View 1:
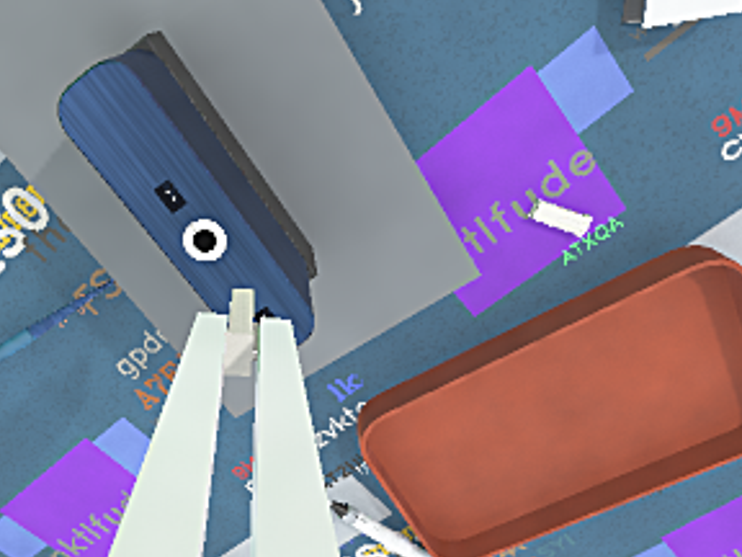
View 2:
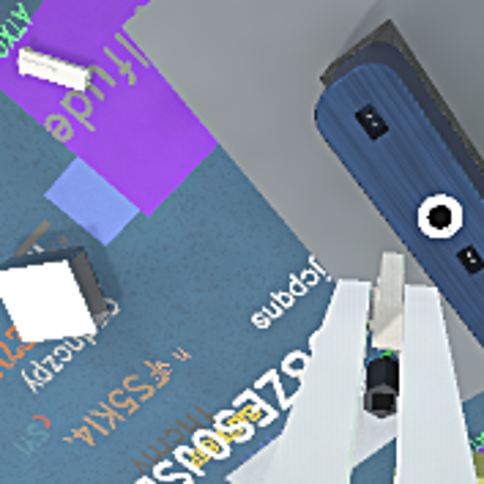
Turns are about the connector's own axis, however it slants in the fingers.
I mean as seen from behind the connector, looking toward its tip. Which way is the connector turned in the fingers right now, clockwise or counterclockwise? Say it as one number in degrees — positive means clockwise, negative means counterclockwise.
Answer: 0
